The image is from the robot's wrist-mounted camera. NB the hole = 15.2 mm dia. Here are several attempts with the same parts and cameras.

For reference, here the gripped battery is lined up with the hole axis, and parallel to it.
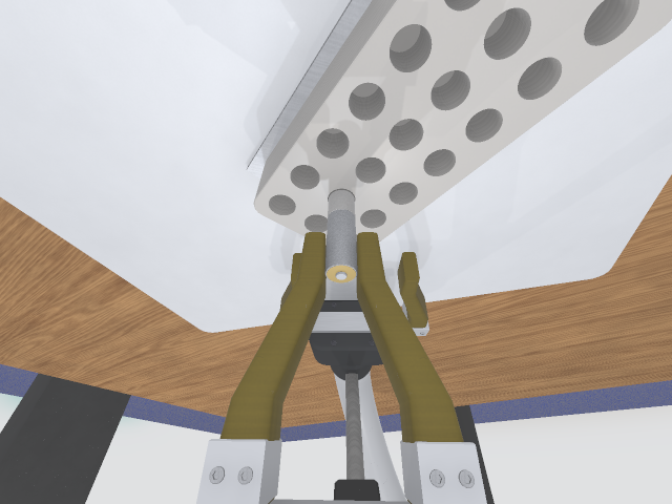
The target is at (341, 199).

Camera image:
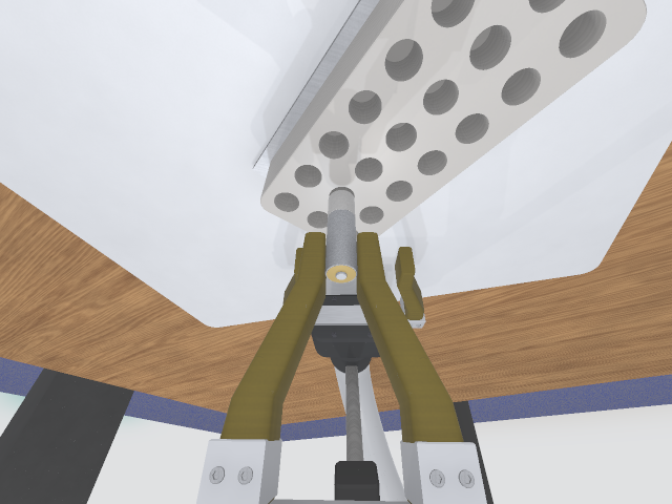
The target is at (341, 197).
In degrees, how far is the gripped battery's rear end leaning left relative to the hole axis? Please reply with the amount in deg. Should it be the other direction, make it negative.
0
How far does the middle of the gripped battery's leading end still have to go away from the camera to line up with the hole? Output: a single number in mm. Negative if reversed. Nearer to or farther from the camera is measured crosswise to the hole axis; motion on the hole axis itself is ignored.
7.0
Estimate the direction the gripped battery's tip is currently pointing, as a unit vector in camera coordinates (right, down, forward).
[0.01, -0.77, 0.64]

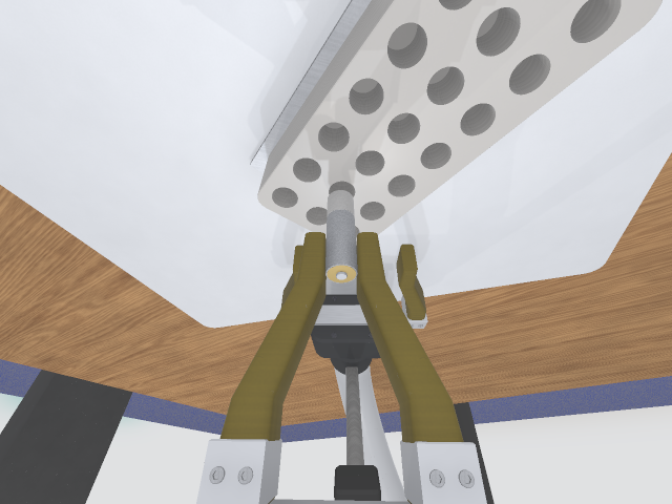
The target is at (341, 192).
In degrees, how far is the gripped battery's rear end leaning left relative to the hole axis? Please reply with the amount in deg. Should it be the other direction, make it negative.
-1
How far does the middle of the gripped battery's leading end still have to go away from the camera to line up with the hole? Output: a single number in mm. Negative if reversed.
1.4
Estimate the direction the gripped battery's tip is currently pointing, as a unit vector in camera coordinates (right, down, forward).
[0.00, -0.77, 0.64]

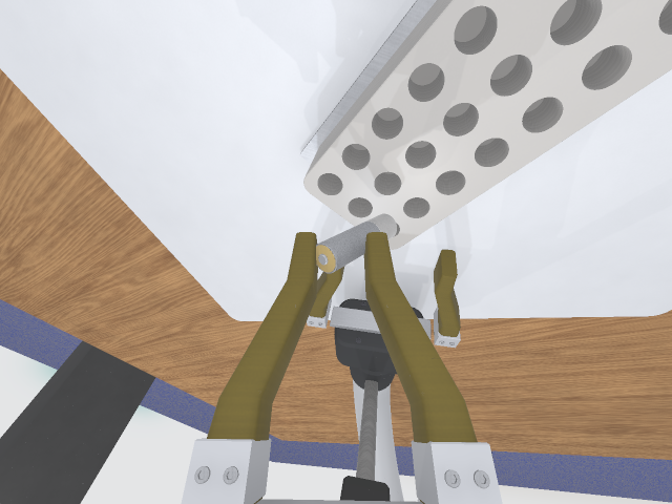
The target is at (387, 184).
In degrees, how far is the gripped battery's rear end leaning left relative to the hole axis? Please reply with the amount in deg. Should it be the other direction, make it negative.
30
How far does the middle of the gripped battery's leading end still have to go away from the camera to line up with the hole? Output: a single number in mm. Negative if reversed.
-14.2
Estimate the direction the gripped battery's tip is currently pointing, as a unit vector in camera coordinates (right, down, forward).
[0.65, -0.34, 0.68]

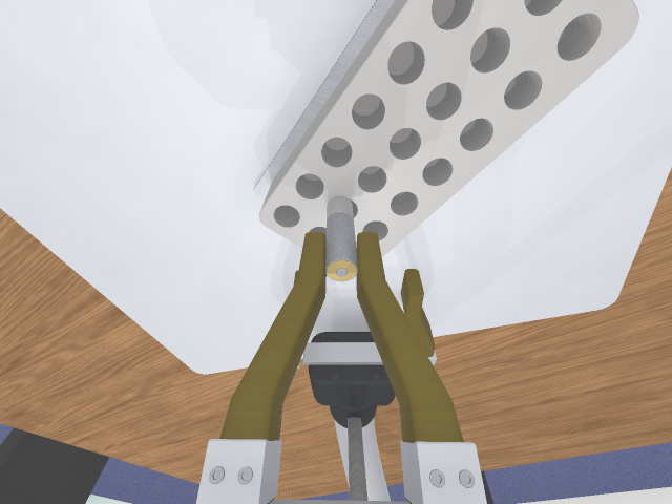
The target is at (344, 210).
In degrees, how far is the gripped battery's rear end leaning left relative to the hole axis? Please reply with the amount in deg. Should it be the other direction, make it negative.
-1
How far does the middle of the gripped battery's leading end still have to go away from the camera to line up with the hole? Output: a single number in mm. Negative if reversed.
2.9
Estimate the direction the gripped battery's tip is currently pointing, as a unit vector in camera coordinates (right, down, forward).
[-0.01, -0.67, 0.74]

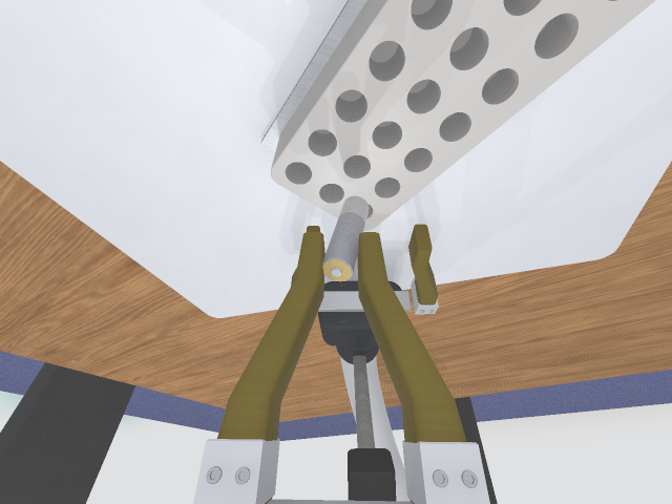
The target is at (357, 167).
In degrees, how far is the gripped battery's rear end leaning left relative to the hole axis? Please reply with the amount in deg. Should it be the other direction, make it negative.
11
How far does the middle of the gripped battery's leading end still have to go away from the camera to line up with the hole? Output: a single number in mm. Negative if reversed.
-13.5
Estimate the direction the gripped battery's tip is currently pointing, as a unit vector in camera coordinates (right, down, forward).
[0.22, -0.67, 0.71]
